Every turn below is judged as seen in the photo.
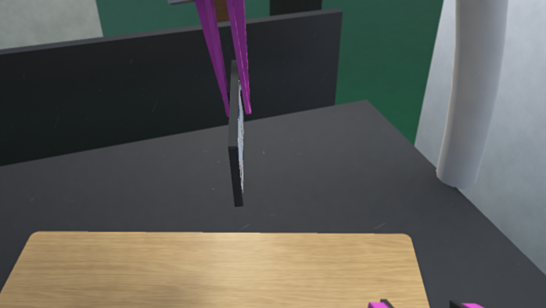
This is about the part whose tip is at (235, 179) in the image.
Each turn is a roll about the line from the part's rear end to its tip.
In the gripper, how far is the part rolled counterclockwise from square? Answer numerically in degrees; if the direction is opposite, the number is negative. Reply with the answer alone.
-7

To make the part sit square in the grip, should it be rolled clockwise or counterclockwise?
Counterclockwise
